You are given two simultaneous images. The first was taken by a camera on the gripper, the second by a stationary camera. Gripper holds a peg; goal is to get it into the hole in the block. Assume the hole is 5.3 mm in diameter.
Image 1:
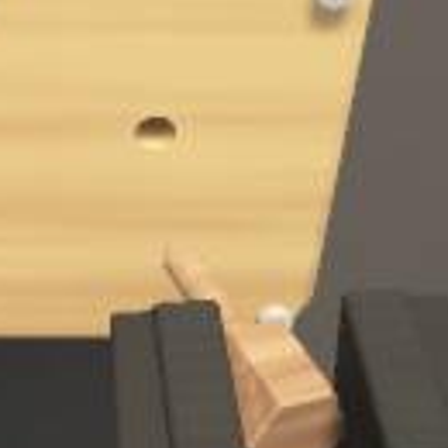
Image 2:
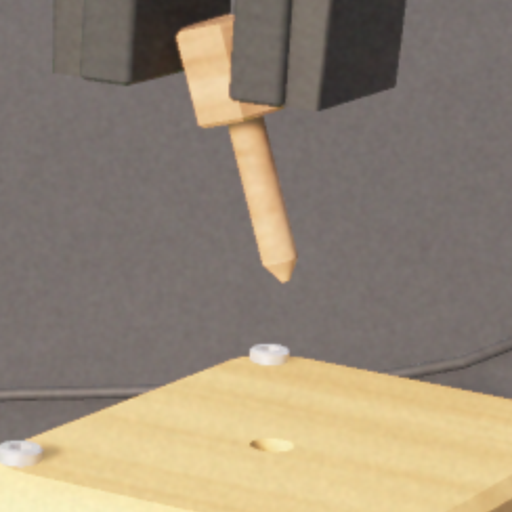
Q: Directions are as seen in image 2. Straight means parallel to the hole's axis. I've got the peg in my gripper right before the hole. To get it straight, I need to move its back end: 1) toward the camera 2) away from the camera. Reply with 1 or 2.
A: 1

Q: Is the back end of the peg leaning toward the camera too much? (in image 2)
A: No

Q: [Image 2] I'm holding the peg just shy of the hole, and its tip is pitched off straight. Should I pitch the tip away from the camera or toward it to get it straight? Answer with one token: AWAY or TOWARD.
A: AWAY

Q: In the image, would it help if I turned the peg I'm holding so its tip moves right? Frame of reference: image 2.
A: No

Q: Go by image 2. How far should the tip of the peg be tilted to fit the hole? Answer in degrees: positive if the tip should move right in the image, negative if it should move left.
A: -18°

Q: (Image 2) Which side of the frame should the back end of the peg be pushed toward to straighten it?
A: Right
